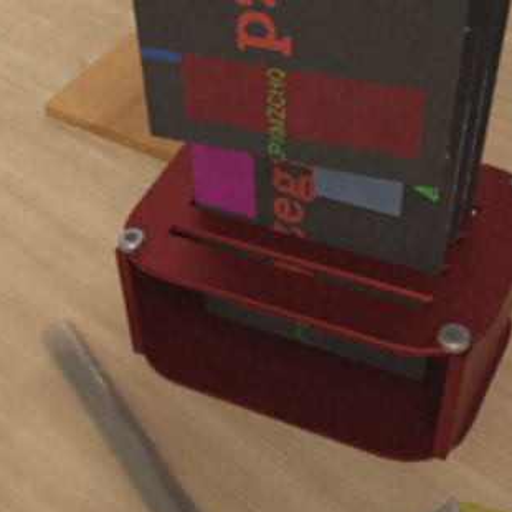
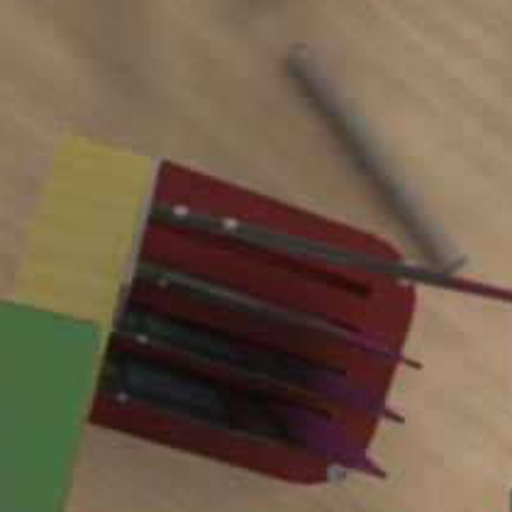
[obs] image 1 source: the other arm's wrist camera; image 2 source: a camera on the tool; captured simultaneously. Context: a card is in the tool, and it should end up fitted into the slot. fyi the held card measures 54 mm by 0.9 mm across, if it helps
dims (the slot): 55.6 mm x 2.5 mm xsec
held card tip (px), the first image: (289, 160)
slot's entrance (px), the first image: (294, 264)
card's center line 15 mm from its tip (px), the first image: (288, 88)
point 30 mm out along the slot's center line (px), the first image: (294, 142)
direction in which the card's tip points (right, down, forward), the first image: [0.10, 0.61, 0.78]
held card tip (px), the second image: (275, 245)
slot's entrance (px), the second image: (251, 253)
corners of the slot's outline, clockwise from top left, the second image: (127, 204), (371, 288), (368, 299), (123, 215)
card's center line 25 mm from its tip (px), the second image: (299, 250)
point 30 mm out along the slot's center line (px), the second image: (273, 258)
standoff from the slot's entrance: 27.6 mm
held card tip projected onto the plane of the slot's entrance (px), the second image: (254, 242)
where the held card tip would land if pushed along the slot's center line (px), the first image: (289, 272)

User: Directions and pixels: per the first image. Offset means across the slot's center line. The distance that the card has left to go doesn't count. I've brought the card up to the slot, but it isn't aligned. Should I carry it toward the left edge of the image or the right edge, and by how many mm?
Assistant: The right edge, 0.9 mm

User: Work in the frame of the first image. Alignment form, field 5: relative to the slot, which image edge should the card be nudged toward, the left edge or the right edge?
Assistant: Right edge

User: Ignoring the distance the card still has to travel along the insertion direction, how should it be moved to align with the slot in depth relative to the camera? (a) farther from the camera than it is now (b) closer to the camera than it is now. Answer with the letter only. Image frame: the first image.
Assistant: a

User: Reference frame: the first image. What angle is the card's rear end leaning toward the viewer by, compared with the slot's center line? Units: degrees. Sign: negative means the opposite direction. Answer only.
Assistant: 0

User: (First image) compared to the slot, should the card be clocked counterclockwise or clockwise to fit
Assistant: clockwise

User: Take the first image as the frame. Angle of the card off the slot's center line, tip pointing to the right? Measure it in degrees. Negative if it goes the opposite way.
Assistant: 0

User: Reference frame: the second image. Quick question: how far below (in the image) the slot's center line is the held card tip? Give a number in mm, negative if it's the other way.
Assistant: -2.3
